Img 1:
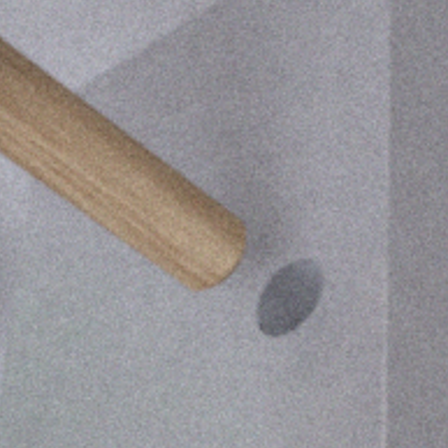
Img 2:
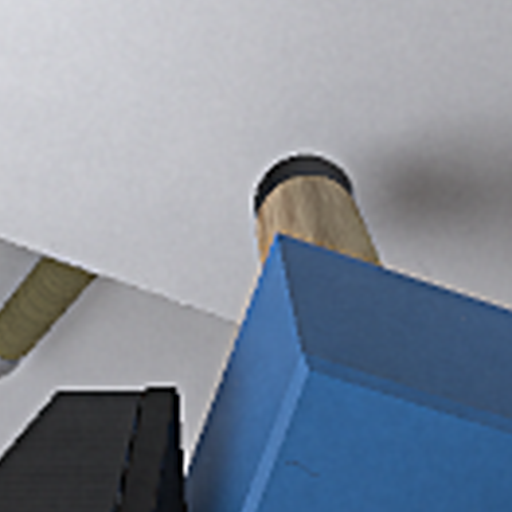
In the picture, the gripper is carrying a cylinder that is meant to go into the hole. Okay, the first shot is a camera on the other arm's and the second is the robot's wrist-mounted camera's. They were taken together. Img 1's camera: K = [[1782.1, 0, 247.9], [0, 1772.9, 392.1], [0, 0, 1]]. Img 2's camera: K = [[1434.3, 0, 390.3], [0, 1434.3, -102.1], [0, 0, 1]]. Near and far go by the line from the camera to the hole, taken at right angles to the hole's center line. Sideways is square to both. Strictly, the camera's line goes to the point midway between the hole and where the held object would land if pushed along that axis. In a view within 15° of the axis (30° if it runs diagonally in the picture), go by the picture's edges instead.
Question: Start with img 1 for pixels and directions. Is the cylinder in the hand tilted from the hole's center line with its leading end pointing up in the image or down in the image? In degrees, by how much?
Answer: 1° down
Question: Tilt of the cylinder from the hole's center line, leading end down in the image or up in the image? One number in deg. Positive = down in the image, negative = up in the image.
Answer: 1
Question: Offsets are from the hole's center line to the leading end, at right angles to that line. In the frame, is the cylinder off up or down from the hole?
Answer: down
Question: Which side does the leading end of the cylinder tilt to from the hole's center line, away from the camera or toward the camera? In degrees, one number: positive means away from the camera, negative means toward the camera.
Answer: -6
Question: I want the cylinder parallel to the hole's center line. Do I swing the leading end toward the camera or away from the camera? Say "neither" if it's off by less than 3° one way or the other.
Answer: away
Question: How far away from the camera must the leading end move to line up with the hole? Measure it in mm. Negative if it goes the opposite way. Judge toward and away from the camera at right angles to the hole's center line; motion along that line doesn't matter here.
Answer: -0.9
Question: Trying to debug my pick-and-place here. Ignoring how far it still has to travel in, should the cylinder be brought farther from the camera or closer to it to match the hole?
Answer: Closer
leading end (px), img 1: [223, 260]
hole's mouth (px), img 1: [289, 297]
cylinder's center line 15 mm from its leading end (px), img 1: [119, 183]
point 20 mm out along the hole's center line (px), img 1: [161, 207]
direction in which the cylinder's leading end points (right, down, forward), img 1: [0.70, 0.49, 0.52]
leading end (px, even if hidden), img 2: [307, 223]
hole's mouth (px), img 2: [305, 204]
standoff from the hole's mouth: 9.3 mm
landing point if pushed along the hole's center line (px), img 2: [310, 193]
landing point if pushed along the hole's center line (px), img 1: [281, 300]
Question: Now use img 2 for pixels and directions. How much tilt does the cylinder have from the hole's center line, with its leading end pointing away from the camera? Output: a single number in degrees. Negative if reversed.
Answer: 2
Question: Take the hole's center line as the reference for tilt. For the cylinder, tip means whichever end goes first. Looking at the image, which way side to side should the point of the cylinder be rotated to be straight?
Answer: Right
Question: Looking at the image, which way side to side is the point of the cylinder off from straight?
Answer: Left
